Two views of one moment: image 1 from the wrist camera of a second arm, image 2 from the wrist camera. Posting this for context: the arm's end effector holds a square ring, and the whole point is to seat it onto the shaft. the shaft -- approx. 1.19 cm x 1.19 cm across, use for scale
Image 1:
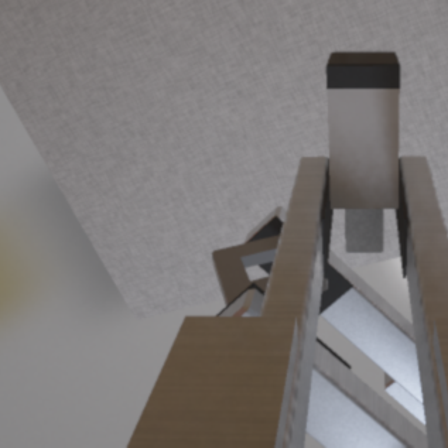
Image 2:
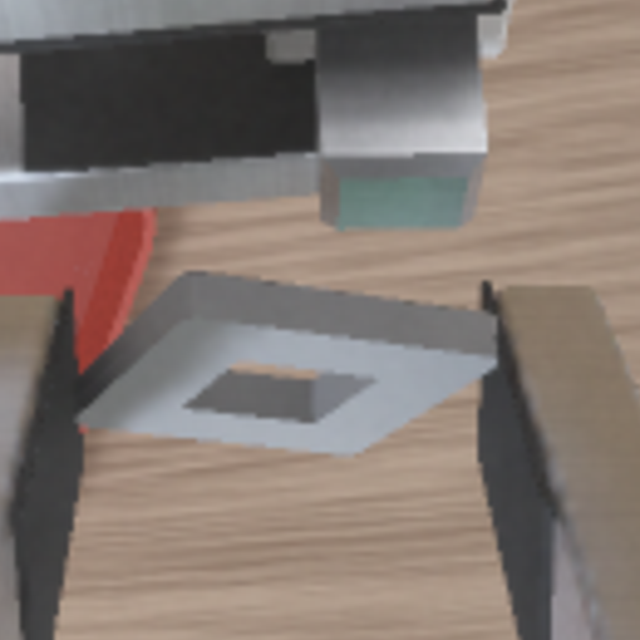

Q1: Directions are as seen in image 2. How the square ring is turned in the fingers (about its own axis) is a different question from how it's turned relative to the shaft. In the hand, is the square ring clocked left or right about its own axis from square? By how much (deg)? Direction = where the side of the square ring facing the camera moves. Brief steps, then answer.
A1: Across its leading end, its midline runs from (122, 328) to (421, 367)
Square in the fingers, that would run from (113, 353) to (440, 343)
So it's rolled about 25° right
Final answer: 25° right
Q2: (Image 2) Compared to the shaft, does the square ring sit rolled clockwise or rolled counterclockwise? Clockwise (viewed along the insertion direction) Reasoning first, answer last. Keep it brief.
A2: Across its leading end, its midline runs from (122, 328) to (421, 367)
Matched to the shaft, that would run from (113, 353) to (440, 343)
So it's rolled about 25° clockwise
Final answer: clockwise
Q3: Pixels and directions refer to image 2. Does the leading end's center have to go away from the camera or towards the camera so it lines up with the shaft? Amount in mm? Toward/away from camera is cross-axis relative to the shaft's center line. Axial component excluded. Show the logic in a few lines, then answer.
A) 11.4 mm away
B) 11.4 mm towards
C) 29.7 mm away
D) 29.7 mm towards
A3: Image 2: leading end at (276, 348), shaft at (401, 204)
Image 1: leading end at (266, 263), shaft at (364, 245)
Let g be the gap along the axis, d the offset away from image 2's camera, and s the offset to the right in image 2
s ≈ -10.6 mm
In image 2 it looks 12.3 mm out along the axis: 0.91 g + 0.41 d + 0.02 s = 12.3
In image 1 it looks -30.0 mm across the axis (right is positive): -1.0 d + 0.03 s = -30.0
Solving: g = 0.4 mm, d = 29.7 mm
Final answer: D
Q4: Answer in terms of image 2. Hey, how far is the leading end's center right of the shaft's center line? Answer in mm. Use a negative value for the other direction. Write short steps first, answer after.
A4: Leading end at (276, 348), shaft at (401, 204)
Gap along the axis ≈ 0.5 mm
Pushed straight on, it lands at (276, 343)
Its miss has a component of 129.5 px left
Scale that way ≈ 12.19 px/mm
Offset = 129.5 / 12.19 = 10.6 mm
Final answer: -10.6
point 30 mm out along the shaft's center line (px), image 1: (365, 324)
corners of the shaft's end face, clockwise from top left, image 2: (340, 179), (469, 176), (458, 227), (337, 230)
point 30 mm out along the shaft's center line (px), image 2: (425, 612)
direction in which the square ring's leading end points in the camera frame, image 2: [-0.01, -0.88, 0.47]
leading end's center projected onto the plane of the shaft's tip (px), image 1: (266, 261)
